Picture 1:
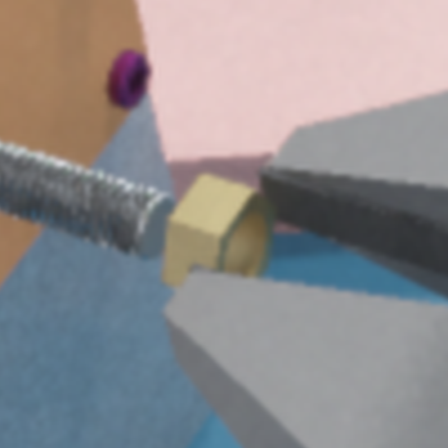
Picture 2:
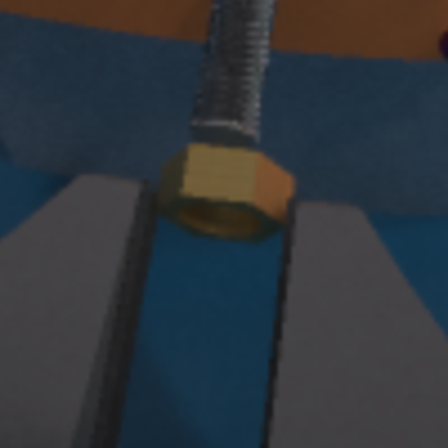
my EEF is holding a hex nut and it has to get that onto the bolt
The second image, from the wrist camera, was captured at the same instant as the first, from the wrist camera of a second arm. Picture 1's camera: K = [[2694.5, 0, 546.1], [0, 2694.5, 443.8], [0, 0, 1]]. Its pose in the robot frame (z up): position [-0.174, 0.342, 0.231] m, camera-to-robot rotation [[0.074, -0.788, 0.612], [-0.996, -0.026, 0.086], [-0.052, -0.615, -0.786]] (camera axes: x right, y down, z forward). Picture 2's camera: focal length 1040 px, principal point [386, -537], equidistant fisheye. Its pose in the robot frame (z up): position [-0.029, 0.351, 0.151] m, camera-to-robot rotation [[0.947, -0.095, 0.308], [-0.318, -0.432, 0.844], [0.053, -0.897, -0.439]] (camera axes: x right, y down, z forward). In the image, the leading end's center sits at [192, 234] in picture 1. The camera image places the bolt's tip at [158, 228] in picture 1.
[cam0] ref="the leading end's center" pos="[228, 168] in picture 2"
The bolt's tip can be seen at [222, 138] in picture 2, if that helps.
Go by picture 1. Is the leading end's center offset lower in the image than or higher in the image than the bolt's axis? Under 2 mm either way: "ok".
ok
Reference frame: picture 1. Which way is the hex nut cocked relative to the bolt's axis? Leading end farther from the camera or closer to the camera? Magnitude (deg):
0°
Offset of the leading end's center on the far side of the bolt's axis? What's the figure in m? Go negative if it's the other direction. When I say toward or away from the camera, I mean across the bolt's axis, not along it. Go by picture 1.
0.001
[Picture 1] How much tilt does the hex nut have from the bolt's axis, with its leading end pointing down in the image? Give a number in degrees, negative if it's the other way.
0
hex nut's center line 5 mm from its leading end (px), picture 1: [244, 251]
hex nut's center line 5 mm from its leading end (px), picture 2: [220, 219]
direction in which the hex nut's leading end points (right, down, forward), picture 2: [0.04, -0.44, 0.90]
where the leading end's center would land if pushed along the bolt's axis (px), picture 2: [232, 142]
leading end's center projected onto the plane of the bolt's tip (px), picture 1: [164, 225]
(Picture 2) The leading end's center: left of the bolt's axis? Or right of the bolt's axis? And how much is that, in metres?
right, 0.001 m
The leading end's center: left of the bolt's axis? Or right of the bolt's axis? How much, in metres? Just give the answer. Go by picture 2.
right, 0.001 m
